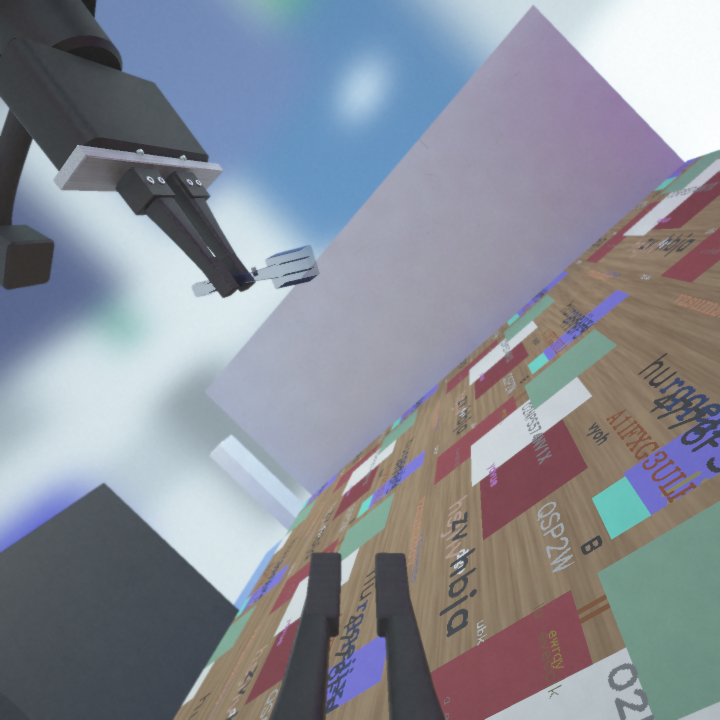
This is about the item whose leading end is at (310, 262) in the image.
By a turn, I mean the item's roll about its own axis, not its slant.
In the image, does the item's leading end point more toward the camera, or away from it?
Toward
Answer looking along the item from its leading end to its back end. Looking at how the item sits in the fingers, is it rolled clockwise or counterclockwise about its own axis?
Counterclockwise
